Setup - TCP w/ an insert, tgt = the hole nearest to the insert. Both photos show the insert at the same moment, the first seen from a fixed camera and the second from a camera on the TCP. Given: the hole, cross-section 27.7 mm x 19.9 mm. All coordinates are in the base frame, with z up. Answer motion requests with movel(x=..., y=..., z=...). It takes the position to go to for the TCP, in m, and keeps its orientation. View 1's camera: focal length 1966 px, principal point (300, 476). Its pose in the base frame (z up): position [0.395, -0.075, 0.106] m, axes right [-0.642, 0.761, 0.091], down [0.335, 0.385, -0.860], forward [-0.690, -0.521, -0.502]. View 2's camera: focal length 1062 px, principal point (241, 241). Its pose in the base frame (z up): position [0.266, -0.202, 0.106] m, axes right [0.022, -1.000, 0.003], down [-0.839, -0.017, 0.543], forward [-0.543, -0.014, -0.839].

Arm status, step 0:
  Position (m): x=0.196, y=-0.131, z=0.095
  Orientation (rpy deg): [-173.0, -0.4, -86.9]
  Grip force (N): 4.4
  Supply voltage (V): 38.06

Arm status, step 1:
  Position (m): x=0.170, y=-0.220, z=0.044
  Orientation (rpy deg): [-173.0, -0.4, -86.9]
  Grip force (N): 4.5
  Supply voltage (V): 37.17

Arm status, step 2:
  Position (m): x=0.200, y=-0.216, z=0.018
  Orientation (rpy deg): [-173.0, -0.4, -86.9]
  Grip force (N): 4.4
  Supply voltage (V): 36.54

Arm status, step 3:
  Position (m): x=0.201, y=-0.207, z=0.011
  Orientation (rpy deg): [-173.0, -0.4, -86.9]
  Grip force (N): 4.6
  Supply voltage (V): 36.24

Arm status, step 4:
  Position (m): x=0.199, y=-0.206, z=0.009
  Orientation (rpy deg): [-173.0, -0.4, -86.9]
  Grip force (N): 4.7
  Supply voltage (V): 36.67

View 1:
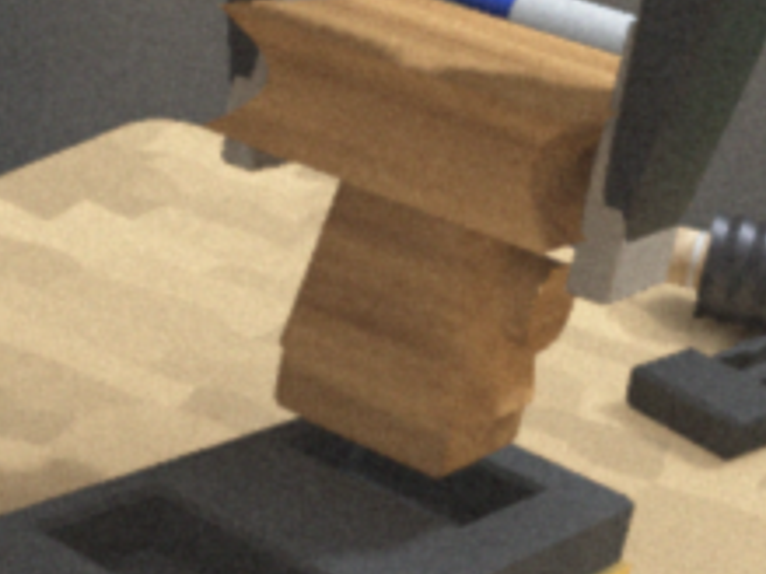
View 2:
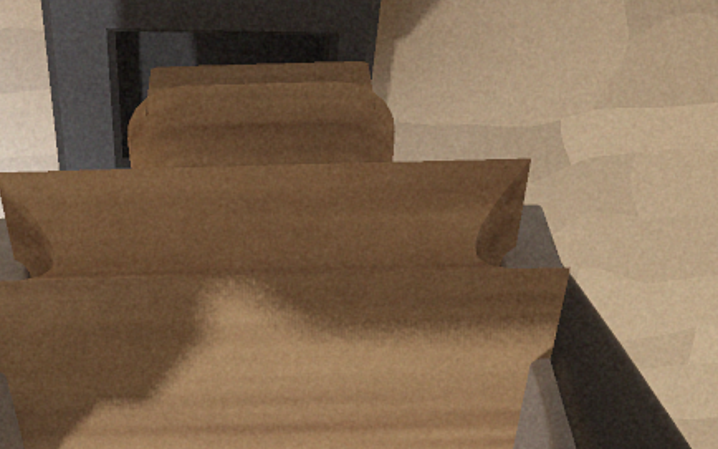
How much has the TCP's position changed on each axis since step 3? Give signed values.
x=-0.002, y=0.001, z=-0.002
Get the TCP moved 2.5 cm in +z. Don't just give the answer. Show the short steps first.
Now at x=0.199, y=-0.206, z=0.009
Move by x=0.000, y=0.000, z=0.025
x: 0.199 + 0.000 = 0.199
y: -0.206 + 0.000 = -0.206
z: 0.009 + 0.025 = 0.034
Answer: movel(x=0.199, y=-0.206, z=0.034)
